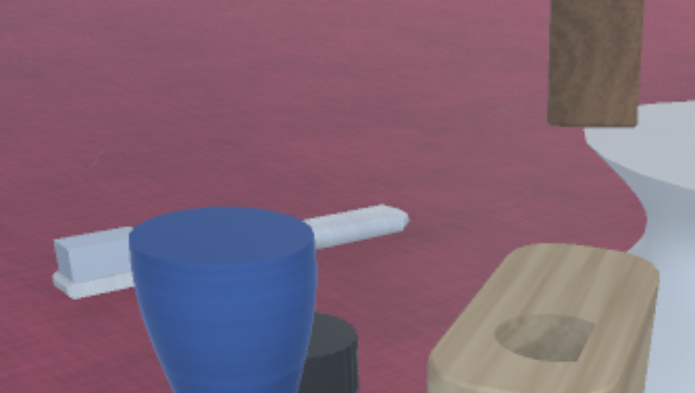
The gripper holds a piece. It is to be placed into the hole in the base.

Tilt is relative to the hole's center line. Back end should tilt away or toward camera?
toward
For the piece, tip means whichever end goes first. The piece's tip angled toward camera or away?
toward
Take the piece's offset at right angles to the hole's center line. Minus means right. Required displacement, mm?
4.8 mm
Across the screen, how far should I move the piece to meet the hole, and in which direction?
4.8 mm to the left
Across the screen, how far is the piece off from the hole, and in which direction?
4.8 mm to the right
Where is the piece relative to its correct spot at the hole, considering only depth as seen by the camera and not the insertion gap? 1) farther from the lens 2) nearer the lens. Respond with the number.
1
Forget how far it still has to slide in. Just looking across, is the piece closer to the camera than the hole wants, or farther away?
farther away
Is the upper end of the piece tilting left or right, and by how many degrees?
Left, 3.0 degrees
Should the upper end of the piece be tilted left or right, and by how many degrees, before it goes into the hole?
Right, 3.0 degrees
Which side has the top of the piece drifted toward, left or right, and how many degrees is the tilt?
Left, 3.0°
